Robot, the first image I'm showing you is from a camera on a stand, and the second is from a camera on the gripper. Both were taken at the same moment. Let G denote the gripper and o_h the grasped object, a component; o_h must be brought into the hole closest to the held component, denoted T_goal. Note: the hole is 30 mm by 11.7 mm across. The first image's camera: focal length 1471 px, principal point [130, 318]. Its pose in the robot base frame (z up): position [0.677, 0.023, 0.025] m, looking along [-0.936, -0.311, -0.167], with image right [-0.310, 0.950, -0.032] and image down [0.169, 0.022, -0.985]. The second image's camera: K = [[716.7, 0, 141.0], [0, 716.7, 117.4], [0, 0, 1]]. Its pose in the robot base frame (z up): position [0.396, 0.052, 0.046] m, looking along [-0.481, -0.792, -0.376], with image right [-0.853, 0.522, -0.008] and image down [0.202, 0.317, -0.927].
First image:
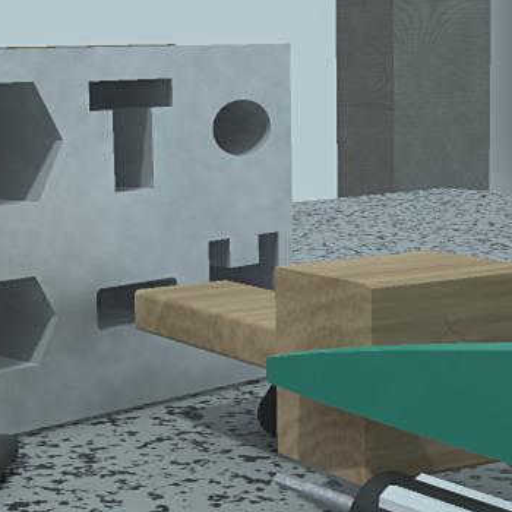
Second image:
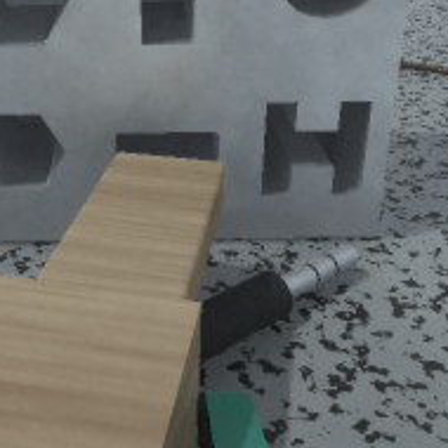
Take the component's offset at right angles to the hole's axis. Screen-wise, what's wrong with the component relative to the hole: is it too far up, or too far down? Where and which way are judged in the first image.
It's too far up on the screen.
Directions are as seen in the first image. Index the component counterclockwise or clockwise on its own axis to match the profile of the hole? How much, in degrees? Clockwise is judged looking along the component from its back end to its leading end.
0.0°
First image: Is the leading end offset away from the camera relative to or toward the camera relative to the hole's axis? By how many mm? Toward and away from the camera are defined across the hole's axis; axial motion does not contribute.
0 mm
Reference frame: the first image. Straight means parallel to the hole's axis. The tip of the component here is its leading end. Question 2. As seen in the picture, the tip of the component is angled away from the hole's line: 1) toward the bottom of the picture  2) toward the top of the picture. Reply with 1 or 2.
2
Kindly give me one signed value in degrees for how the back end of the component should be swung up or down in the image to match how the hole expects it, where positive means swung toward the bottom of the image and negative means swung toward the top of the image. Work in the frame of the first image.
-3.3°
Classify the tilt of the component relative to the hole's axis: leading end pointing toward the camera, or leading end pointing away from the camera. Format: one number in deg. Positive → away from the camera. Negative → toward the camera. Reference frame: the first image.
13.9
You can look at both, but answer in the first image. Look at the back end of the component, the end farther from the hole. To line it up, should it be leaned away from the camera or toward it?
Away
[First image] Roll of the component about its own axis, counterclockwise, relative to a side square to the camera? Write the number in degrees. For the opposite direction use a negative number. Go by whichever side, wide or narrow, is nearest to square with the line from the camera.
18.5
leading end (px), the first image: [183, 304]
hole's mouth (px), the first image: [138, 303]
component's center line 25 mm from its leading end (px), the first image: [230, 317]
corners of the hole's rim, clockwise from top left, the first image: [96, 289], [177, 276], [178, 317], [97, 331]
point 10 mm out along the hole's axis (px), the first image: [162, 307]
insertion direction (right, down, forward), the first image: [-0.66, -0.11, 0.75]
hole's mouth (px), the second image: [166, 151]
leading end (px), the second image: [170, 175]
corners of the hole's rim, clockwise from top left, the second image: [113, 133], [220, 132], [218, 169], [114, 170]
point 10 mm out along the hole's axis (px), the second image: [168, 166]
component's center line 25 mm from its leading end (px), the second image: [148, 224]
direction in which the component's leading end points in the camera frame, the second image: [0.24, -0.37, 0.90]
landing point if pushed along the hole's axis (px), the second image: [167, 146]
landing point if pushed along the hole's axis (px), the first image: [138, 298]
